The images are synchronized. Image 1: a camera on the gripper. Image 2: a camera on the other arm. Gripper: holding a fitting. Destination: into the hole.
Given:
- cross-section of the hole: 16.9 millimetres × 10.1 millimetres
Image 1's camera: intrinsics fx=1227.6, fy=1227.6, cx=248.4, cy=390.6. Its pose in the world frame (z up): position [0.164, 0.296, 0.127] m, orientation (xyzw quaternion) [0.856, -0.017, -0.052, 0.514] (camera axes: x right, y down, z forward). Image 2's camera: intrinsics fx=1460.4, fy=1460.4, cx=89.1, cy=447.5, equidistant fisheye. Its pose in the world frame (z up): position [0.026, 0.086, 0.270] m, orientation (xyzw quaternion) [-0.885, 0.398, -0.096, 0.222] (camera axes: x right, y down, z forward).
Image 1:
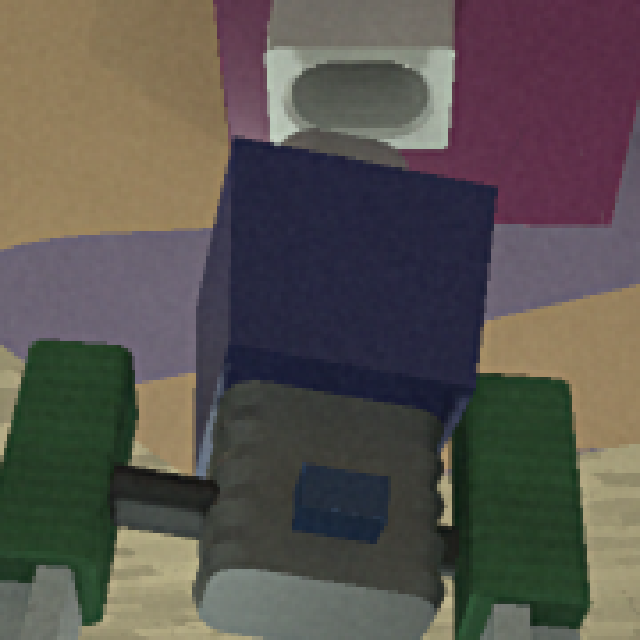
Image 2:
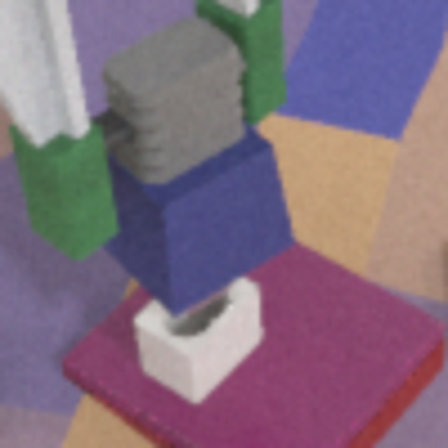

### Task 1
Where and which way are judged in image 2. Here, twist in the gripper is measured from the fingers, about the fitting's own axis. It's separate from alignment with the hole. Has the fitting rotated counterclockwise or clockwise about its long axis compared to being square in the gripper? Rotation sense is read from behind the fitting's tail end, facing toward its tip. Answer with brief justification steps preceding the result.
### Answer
Across its tip, its midline runs from [166, 308] to [228, 270]
Square in the fingers, that would run from [170, 311] to [224, 267]
So it's rolled about 9° clockwise
So: Clockwise
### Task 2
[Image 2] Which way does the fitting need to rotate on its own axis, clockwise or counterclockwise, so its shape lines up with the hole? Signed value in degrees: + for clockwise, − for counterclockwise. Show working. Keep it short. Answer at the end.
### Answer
Across its tip, its midline runs from [166, 308] to [228, 270]
Matched to the hole, that would run from [172, 313] to [222, 265]
So it's rolled about 14° clockwise
So: -14
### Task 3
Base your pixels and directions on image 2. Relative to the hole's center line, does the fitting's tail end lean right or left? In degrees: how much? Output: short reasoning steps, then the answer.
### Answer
Tip at [197, 289]
50 mm back along its center line: [174, 100]
If it were straight, that would be at [174, 100]
The difference has a component of 0.0 px right
At about 5.86 px/mm, that's 0.0 / 5.86 = 0.0 mm
Its tail end leans asin(0.0 / 50) = 0° that way
So: 0°
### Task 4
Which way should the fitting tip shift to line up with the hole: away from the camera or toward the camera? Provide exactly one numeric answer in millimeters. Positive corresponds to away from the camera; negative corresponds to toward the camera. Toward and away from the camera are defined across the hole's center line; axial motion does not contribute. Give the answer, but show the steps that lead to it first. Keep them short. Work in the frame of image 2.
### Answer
Image 2: tip at [197, 289], hole at [196, 304]
Image 1: tip at [341, 162], hole at [358, 101]
Let g be the gap along the axis, d the offset away from image 2's camera, and s the offset to the right in image 2
s ≈ 0.6 mm
In image 2 it looks 2.9 mm out along the axis: 0.65 g + 0.76 d = 2.9
In image 1 it looks 7.3 mm out along the axis: 0.63 g - 0.57 d + 0.53 s = 7.3
Solving: g = 8.2 mm, d = -3.2 mm
So: 3.2
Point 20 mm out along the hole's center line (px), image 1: [353, 215]
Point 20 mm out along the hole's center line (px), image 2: [188, 237]
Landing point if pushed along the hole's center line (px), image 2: [200, 315]
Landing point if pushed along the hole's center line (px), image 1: [343, 117]
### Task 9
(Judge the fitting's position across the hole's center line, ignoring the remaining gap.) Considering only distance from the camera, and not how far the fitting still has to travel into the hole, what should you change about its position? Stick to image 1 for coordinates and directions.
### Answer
Move it closer to the camera
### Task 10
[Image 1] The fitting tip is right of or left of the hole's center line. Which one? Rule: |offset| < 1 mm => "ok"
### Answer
Left
